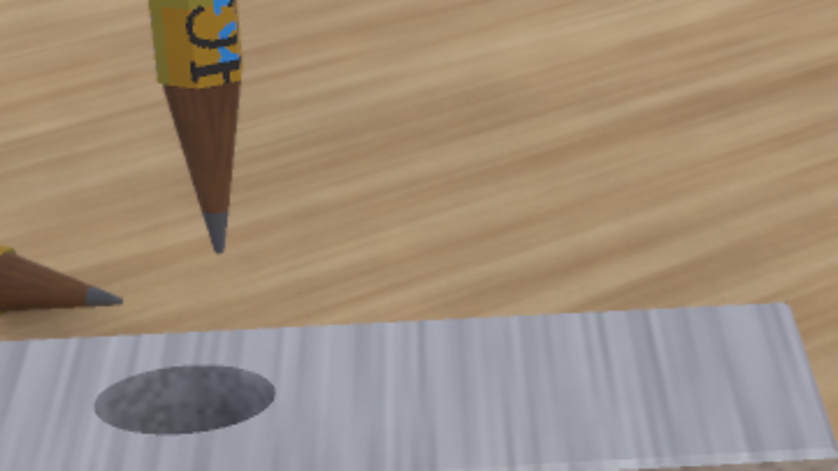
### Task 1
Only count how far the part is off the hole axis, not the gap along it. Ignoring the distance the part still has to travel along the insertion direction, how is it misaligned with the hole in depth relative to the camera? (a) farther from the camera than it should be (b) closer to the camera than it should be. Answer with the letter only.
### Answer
a
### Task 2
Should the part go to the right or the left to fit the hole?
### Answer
It should go to the left.
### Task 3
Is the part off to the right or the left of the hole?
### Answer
It's off to the right.
